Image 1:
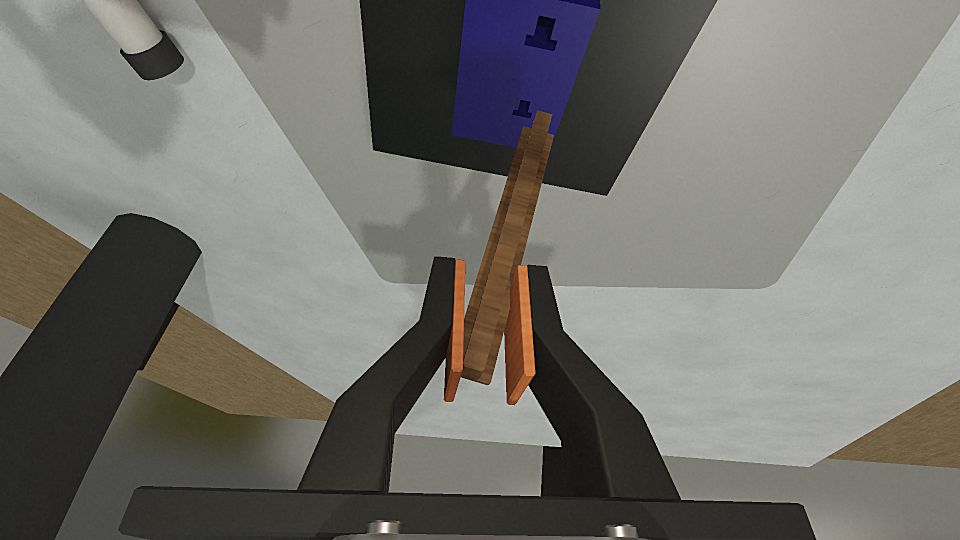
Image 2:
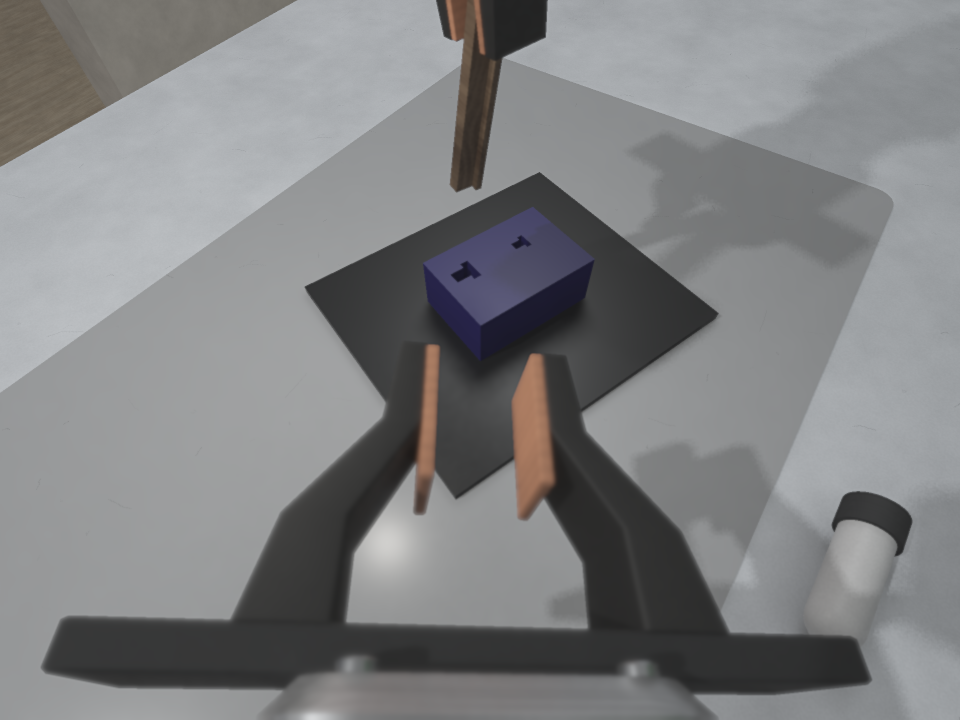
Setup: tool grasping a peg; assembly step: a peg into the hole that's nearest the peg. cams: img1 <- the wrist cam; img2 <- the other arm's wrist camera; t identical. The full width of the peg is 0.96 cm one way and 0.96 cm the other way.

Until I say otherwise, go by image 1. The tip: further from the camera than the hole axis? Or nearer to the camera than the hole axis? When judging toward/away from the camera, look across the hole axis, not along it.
further

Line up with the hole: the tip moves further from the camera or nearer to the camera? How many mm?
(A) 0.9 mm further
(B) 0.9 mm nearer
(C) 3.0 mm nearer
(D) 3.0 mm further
C

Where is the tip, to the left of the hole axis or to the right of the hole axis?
right

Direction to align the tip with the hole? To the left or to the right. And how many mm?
left, 1.9 mm

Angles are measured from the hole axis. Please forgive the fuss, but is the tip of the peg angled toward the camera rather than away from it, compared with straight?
Yes

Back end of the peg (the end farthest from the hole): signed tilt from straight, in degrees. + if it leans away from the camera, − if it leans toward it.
3°

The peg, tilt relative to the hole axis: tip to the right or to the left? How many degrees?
right, 8°

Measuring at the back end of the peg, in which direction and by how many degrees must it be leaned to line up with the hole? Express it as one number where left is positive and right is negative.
-8°
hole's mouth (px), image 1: (543, 33)
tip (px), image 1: (540, 123)
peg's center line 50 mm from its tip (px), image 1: (501, 264)
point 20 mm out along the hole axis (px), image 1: (539, 67)
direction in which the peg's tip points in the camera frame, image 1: [0.26, -0.84, 0.48]
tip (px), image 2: (463, 185)
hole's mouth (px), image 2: (464, 273)
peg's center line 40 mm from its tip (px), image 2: (476, 84)
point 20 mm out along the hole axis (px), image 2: (463, 239)
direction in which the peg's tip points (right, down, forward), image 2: [-0.11, 0.51, 0.86]
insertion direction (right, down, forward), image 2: [0.01, 0.56, 0.83]
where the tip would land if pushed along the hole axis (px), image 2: (466, 267)
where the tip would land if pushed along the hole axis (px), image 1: (547, 41)
